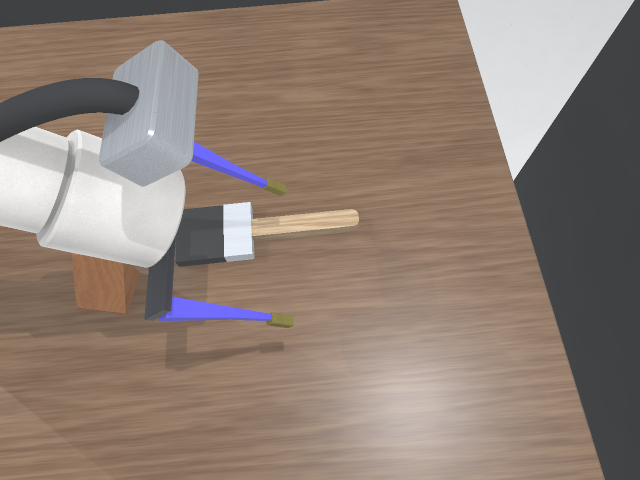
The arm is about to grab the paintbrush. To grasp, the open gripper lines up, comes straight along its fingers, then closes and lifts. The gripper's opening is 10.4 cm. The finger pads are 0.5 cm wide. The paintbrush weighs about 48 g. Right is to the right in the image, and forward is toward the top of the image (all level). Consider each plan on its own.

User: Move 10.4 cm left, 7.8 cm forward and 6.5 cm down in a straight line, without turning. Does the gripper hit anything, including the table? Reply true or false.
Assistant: true

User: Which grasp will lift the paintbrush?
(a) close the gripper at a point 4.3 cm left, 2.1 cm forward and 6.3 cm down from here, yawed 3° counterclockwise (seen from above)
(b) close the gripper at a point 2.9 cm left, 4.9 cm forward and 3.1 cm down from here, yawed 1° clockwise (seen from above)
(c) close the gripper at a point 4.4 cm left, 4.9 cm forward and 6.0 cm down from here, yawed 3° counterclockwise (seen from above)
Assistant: (c)

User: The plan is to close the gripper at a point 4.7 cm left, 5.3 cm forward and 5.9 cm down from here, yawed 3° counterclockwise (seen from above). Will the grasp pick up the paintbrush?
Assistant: Yes

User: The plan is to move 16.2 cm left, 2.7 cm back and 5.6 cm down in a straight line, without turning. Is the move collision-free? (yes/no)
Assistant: yes

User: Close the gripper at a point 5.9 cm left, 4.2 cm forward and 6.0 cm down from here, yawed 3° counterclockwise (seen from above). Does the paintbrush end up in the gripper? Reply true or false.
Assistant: true

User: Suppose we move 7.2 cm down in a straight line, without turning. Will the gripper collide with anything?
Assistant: Yes

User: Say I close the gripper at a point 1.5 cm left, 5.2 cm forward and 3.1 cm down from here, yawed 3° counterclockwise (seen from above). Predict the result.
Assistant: The fingers miss it, and close on air.

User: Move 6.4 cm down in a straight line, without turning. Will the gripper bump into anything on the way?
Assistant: Yes.
